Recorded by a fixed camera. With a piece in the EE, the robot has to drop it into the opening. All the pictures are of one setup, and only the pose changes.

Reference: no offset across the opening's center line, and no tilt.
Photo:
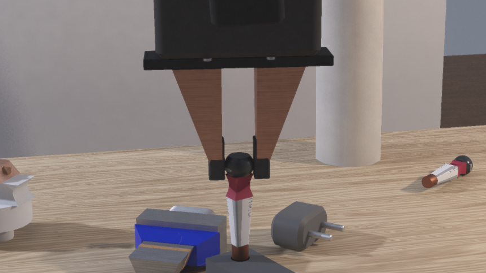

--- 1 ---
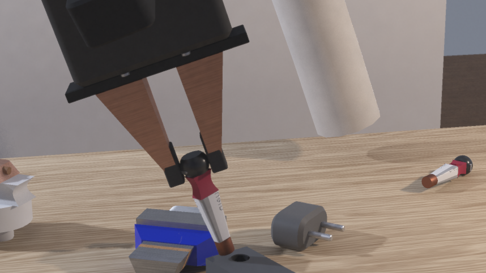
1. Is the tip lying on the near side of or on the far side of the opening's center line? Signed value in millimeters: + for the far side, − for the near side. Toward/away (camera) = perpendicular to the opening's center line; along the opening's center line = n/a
-1
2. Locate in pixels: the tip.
[226, 251]
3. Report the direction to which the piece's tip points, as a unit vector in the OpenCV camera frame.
[0.31, 0.91, 0.28]

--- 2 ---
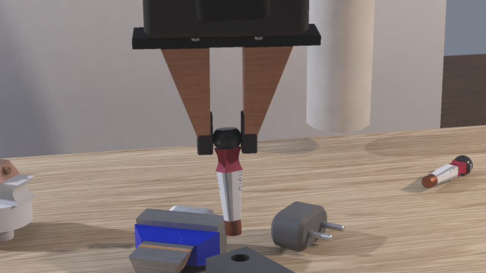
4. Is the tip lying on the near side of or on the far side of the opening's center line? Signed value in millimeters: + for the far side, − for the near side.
7
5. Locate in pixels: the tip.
[233, 234]
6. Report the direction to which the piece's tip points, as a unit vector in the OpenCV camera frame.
[0.06, 0.99, 0.13]

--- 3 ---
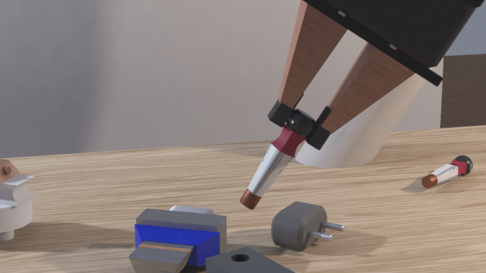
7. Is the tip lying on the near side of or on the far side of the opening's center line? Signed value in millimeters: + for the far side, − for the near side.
0
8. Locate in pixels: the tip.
[246, 205]
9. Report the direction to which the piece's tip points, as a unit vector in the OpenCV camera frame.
[-0.54, 0.83, 0.15]

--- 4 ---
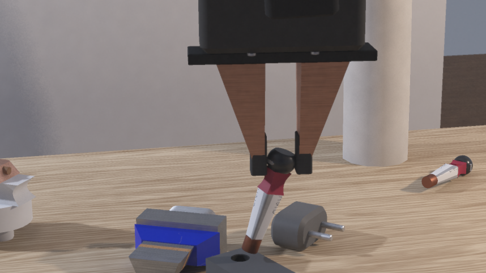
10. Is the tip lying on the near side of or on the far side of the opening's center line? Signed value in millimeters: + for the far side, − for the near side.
-1
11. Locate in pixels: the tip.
[249, 250]
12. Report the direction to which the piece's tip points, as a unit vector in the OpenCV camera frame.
[-0.32, 0.92, 0.23]

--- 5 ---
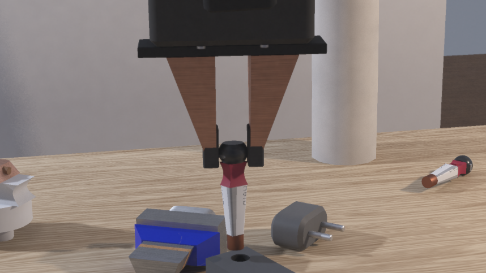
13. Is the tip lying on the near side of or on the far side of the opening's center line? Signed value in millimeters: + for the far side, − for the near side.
0
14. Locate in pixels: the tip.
[235, 248]
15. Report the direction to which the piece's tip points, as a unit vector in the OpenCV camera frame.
[0.02, 0.98, 0.18]

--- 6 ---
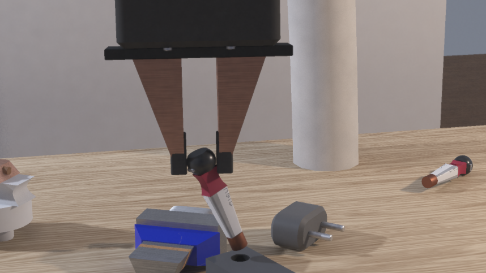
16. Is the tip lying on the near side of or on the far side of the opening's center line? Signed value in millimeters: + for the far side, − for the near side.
0
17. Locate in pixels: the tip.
[240, 246]
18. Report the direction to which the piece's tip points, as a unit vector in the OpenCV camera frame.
[0.38, 0.88, 0.28]
